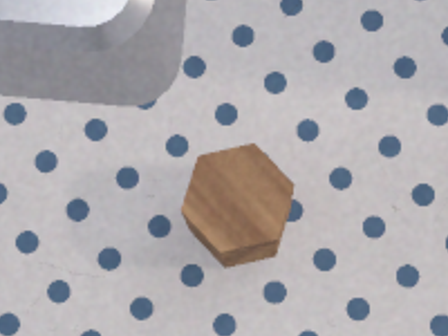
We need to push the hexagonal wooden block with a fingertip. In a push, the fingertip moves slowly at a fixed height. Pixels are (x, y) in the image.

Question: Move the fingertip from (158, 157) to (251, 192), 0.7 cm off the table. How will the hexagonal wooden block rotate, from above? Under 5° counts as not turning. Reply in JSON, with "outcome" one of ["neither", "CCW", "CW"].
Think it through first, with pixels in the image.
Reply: In the image, it goes mostly right.
The center of mass is at (239, 208). Projected to the push's height, it's at (239, 214).
The push's line passes above the center of mass.
Pushing right, above the center of mass, turns it clockwise.
Answer: {"outcome": "CW"}
